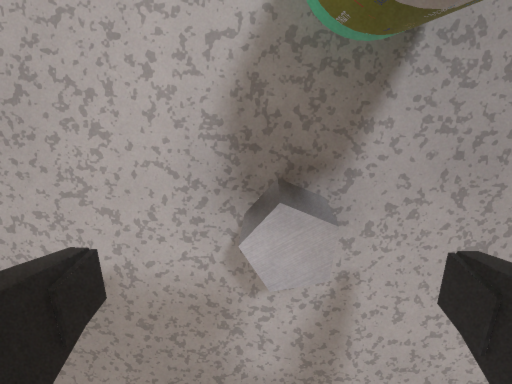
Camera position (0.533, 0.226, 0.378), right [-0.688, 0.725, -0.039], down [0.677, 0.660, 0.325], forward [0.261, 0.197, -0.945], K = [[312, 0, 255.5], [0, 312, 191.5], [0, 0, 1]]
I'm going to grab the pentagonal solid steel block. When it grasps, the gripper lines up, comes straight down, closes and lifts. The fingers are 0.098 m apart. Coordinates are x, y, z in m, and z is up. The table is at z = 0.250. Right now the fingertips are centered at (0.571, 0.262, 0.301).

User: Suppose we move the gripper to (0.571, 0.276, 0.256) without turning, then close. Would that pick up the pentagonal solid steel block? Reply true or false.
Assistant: true

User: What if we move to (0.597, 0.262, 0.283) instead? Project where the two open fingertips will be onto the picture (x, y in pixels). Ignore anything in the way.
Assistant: (87, 289) and (355, 293)
